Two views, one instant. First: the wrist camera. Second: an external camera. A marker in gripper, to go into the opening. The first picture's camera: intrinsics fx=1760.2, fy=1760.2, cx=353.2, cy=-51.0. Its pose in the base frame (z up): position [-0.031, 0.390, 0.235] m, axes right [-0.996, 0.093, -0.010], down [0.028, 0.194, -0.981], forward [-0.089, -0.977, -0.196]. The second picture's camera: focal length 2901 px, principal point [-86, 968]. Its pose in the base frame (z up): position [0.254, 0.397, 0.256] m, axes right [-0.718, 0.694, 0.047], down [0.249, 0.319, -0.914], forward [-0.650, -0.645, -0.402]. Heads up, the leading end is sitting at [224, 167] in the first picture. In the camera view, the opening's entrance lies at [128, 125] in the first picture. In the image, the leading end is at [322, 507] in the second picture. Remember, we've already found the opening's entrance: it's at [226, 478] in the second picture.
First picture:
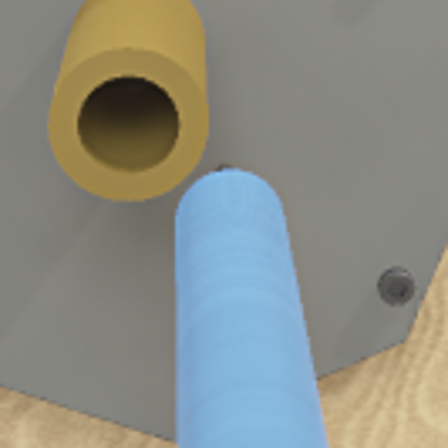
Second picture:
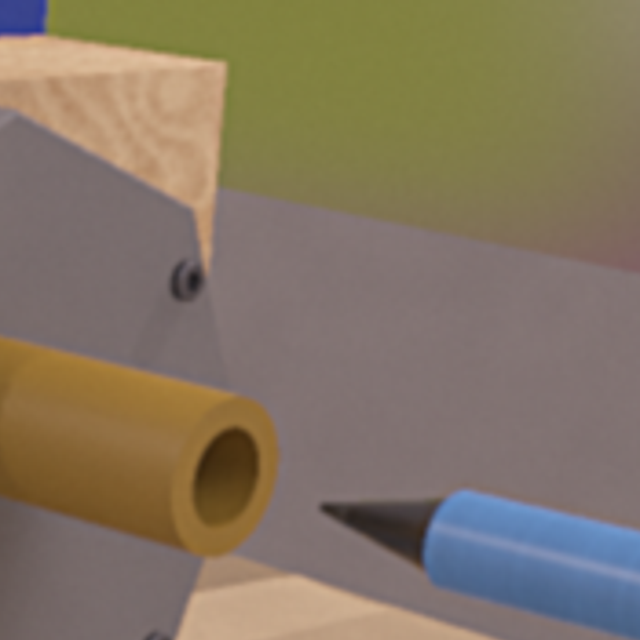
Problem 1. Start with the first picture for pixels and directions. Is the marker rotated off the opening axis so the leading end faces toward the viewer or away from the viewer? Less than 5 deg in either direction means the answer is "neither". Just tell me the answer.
neither

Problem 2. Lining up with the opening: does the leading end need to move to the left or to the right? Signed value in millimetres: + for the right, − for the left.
-12.1

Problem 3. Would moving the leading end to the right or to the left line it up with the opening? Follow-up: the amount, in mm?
left, 12.1 mm

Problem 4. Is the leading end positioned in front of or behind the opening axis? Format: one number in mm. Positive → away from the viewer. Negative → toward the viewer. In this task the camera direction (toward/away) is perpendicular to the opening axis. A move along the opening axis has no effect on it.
3.6

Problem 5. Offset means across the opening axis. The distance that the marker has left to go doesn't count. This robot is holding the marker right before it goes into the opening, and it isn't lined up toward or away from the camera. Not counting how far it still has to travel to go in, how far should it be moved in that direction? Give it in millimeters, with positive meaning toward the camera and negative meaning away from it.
+3.6 mm
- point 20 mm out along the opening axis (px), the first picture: [123, 175]
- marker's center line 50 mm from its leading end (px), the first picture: [240, 323]
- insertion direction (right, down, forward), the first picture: [-0.09, -0.19, 0.98]
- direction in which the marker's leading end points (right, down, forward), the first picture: [-0.10, -0.18, 0.98]
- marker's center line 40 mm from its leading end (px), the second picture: [593, 575]
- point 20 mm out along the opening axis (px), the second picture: [354, 512]
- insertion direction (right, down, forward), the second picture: [-0.69, -0.32, 0.65]
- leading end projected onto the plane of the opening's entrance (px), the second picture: [284, 496]
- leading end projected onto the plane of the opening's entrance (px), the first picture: [223, 152]
